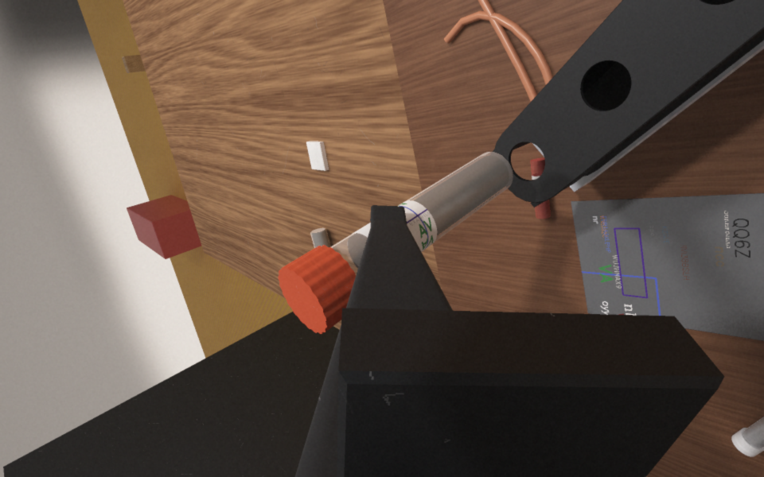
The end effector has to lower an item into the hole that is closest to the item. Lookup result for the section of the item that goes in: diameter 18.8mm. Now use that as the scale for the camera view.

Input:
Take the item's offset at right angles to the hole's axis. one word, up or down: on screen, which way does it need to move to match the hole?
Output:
down
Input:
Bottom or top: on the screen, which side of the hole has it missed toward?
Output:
top
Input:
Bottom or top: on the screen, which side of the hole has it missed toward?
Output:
top
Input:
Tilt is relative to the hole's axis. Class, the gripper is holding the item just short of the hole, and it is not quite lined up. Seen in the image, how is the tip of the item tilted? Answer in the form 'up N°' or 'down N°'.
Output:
up 6°
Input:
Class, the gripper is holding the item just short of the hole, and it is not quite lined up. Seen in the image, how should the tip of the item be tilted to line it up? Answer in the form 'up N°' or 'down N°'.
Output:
down 6°
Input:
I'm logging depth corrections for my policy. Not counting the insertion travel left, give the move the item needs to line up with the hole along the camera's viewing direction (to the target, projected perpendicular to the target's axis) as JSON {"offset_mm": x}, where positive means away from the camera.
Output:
{"offset_mm": 2}
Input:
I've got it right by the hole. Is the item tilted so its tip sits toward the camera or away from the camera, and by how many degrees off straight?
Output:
Tip toward the camera, 3°
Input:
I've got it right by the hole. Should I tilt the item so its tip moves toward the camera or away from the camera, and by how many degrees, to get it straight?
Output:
Tip away from the camera, 3°
